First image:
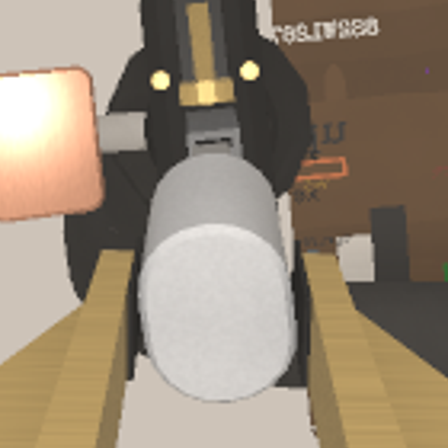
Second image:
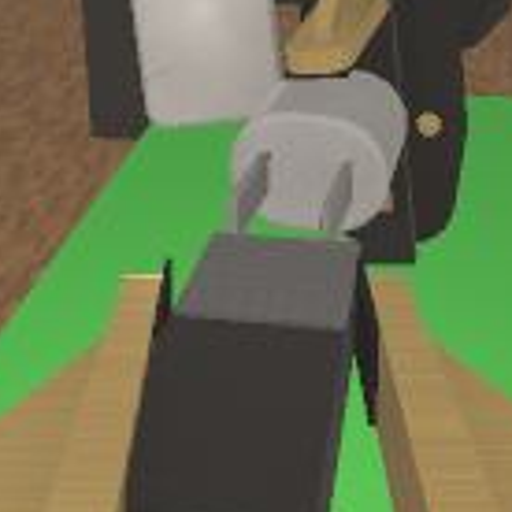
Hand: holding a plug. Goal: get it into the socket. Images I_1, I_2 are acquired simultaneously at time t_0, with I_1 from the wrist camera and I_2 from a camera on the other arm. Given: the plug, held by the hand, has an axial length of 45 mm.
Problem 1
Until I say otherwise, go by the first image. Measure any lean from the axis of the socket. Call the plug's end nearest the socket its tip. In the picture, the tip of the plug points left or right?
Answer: right
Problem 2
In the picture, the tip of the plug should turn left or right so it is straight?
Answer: left
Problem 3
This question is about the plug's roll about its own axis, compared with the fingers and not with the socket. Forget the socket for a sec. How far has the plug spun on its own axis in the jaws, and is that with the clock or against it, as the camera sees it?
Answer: 8 degrees against the clock
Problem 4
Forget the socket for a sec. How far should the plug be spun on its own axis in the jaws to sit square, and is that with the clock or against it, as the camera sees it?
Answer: 8 degrees with the clock
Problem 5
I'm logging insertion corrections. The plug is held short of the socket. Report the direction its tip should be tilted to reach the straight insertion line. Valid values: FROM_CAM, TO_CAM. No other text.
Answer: FROM_CAM
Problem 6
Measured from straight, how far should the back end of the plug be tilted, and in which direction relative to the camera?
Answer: 5°, toward the camera
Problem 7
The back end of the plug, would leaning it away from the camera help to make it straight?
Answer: No
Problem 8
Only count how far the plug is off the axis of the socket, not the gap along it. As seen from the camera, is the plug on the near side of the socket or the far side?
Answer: near
